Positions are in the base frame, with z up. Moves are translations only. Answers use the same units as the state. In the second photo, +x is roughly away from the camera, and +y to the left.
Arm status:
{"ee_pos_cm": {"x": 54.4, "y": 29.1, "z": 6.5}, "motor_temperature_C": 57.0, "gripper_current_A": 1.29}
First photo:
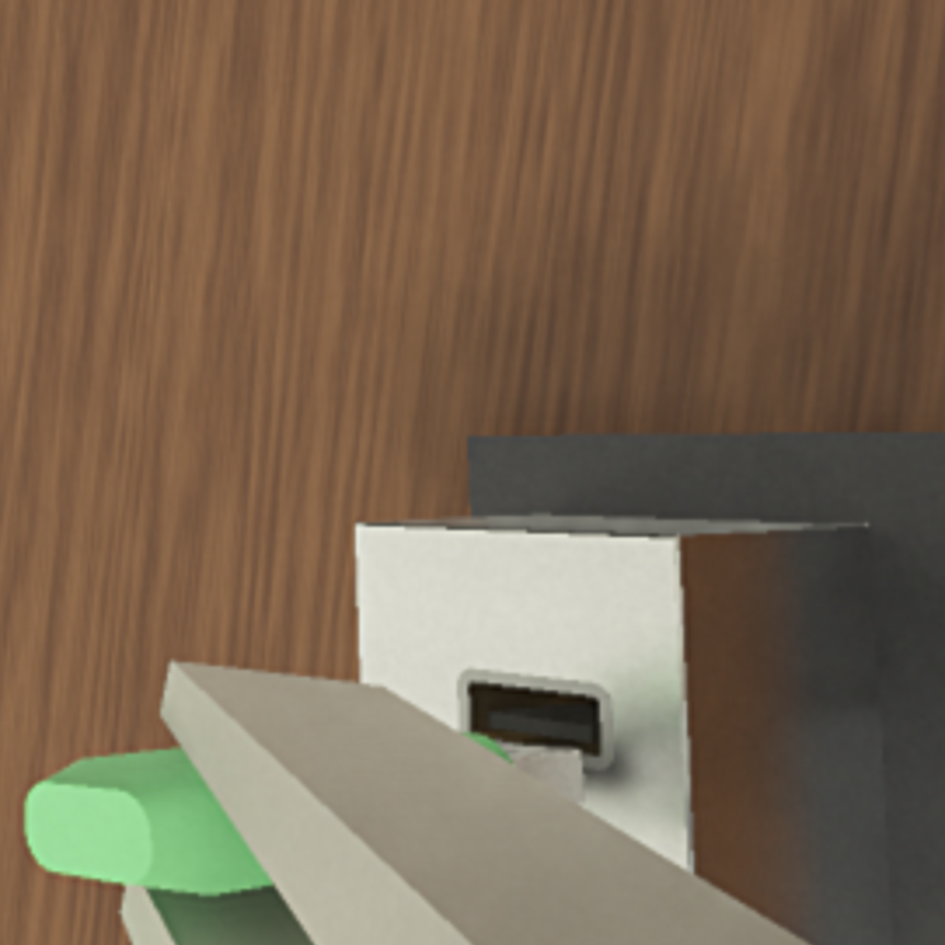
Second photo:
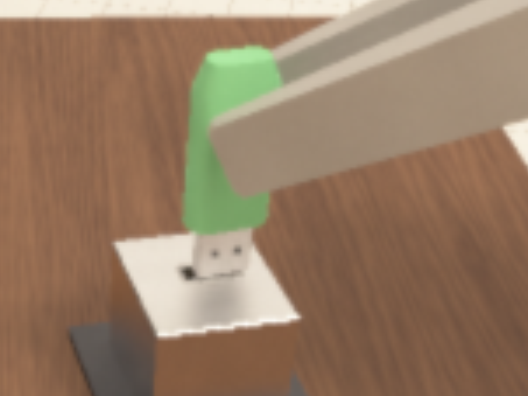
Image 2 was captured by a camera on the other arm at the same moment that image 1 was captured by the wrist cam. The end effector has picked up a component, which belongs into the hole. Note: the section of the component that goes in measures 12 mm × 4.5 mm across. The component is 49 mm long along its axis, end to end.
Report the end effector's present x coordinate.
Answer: 54.4
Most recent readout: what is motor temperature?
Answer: 57.0 C
